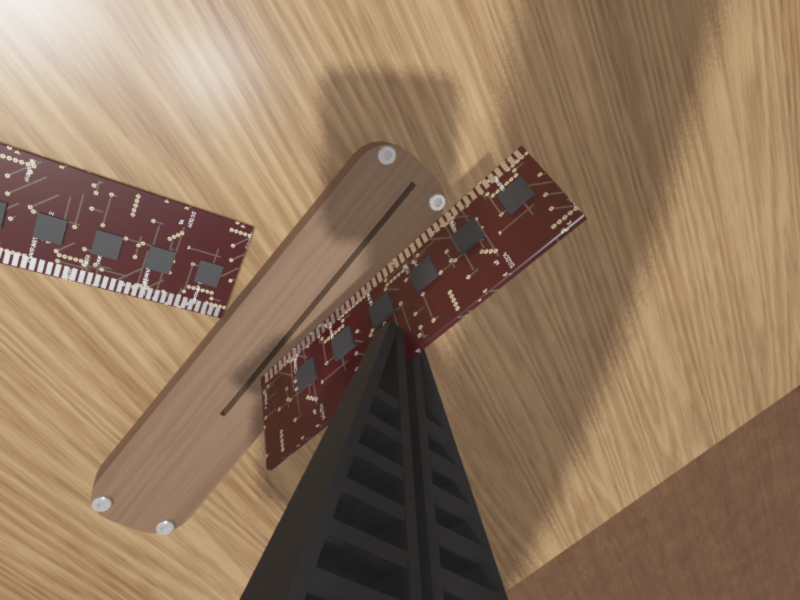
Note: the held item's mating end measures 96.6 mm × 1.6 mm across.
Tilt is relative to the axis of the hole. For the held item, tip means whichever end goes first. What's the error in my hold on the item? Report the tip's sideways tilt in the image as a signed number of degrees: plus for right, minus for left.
4°
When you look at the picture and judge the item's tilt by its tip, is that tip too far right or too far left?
The tip is too far right.
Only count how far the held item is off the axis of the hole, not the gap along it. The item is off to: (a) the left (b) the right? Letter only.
b
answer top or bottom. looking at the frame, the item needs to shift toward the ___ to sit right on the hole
bottom
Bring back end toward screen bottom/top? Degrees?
Toward screen top, 18°
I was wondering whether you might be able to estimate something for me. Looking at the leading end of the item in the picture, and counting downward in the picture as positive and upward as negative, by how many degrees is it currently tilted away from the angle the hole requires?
-18°
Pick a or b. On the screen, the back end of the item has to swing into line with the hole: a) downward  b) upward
b
